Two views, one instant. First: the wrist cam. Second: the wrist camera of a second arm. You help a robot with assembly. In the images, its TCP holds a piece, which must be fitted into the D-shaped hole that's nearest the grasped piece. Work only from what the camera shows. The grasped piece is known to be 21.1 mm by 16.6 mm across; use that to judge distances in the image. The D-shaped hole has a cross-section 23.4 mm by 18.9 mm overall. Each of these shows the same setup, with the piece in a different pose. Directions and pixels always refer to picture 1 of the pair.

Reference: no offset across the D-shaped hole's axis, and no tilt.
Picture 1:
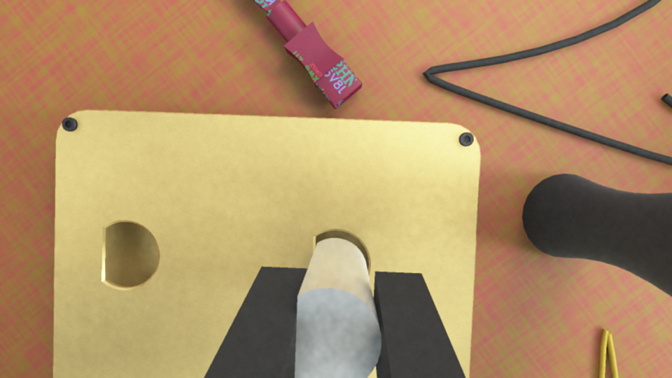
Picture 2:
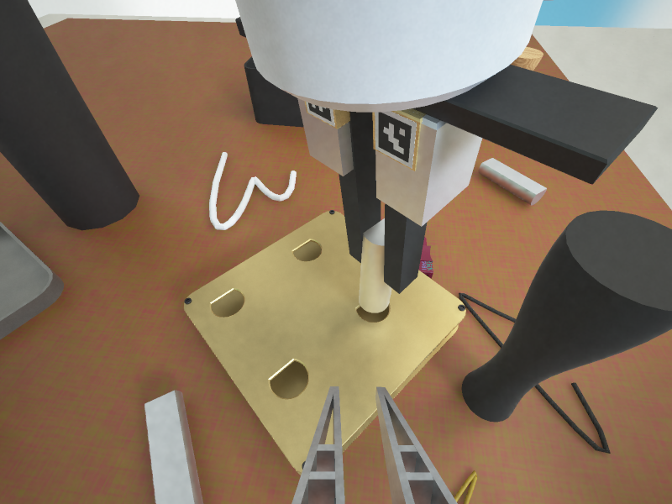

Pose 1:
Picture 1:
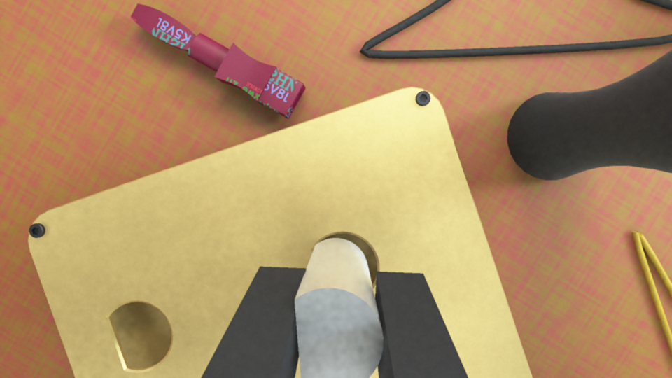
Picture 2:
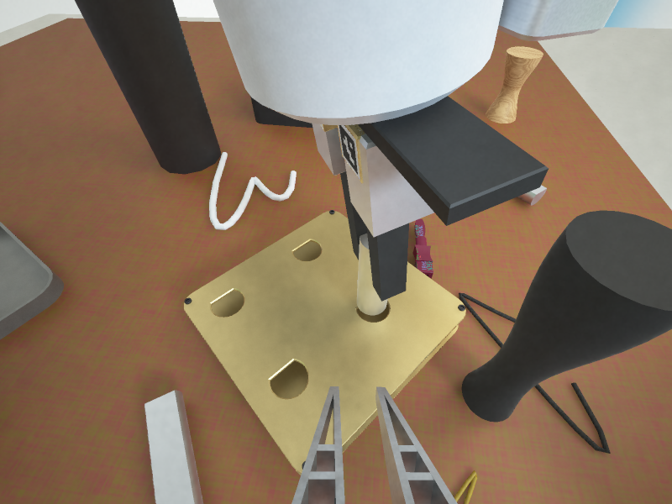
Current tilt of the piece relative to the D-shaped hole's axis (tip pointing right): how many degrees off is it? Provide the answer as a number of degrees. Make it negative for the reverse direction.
0
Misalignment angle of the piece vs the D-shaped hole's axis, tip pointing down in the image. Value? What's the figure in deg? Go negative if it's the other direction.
-1
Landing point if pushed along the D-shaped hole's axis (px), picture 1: [335, 268]

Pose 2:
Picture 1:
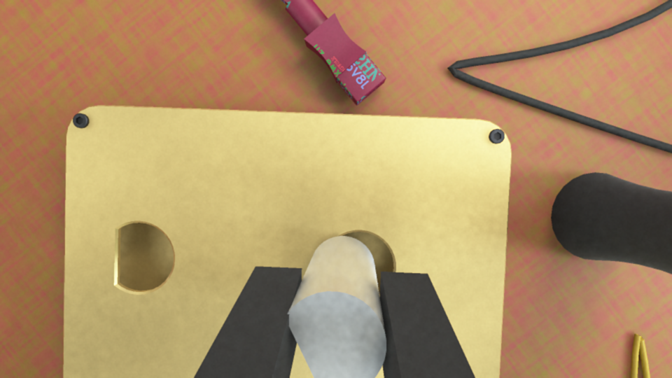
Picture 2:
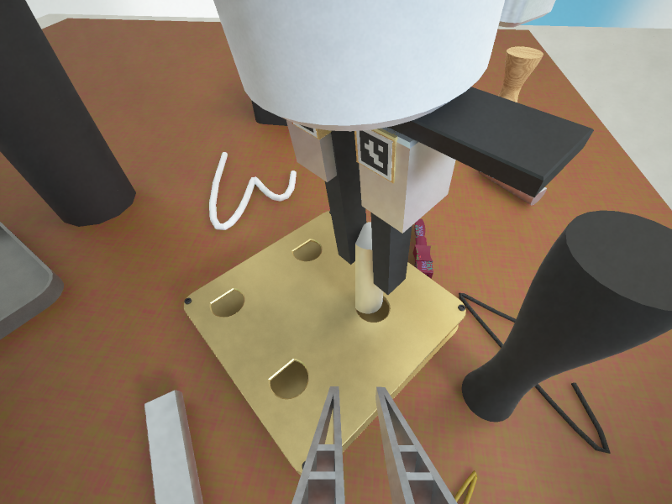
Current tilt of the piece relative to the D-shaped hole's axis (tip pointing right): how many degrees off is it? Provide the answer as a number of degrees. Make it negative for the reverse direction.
1
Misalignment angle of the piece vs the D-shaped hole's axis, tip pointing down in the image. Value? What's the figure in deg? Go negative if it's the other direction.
-1
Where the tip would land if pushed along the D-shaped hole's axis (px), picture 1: [342, 266]

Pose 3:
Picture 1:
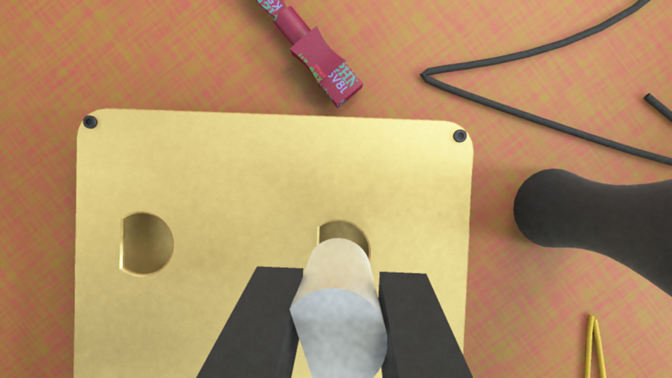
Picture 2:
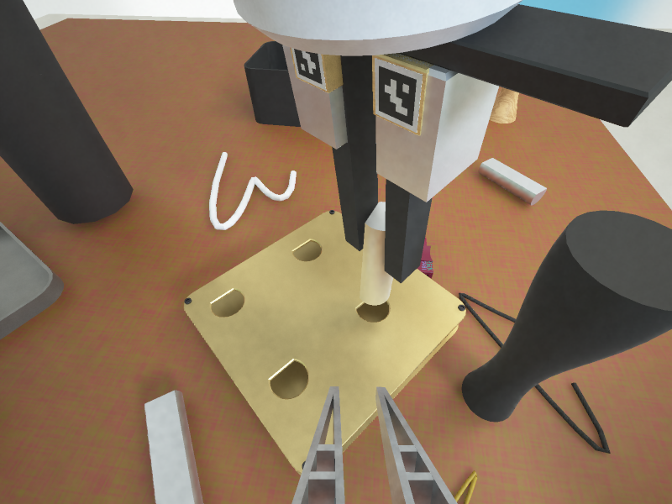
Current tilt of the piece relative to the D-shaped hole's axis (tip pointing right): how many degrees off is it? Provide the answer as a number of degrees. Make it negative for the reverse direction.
0
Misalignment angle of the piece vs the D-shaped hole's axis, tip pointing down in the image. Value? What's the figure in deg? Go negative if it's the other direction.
0
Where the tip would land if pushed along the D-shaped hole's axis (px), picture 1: [338, 257]
